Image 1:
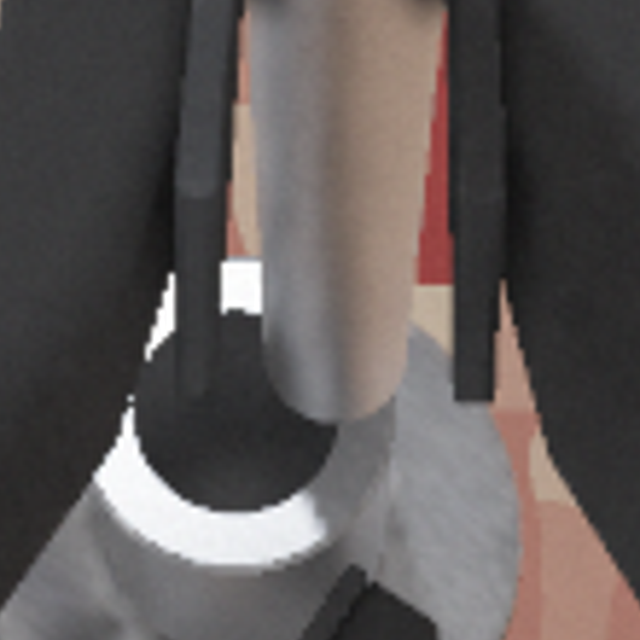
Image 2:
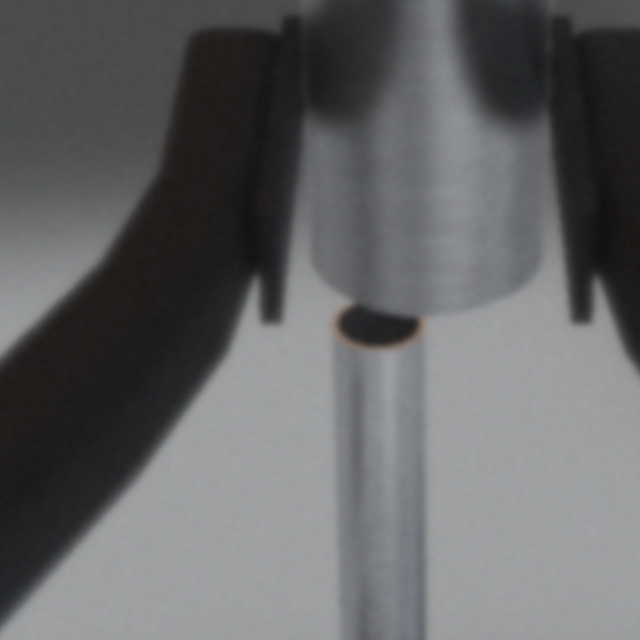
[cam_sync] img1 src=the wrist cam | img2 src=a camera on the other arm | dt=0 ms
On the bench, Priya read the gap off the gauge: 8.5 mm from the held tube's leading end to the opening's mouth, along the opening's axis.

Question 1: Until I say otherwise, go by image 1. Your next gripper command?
Shift the held tube 5.0 mm to the left. Then push it straight in.
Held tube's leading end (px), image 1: (335, 352)
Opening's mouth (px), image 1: (235, 411)
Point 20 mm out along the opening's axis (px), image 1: (227, 322)
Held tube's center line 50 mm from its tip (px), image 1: (343, 57)
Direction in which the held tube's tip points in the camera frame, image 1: [0.02, 0.33, 0.95]
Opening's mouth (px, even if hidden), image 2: (426, 252)
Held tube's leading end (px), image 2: (378, 323)
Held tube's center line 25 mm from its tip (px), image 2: (382, 585)
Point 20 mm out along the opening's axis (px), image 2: (426, 480)
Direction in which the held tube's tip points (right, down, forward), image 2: [0.00, -0.87, -0.49]
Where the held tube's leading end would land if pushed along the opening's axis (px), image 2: (377, 223)
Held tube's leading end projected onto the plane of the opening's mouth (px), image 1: (334, 388)
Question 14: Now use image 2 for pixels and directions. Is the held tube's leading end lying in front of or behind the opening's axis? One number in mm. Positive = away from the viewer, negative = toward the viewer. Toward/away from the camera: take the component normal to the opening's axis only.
3.8
